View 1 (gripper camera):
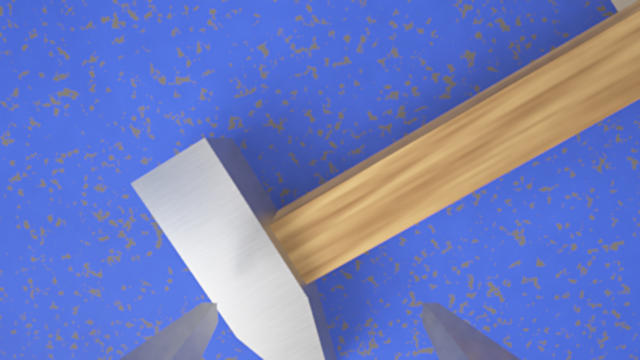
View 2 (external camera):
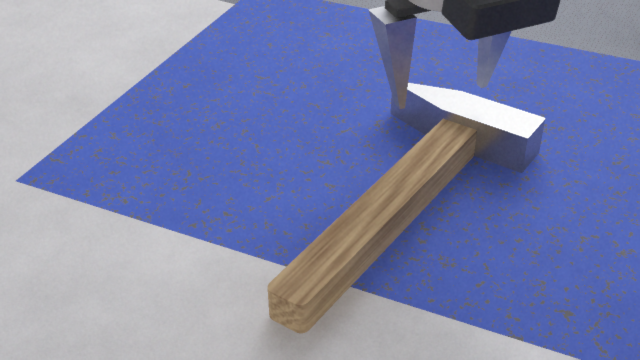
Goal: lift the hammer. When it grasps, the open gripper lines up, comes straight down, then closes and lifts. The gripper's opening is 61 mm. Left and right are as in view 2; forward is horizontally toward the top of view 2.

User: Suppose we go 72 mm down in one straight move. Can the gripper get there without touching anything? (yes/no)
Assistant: no
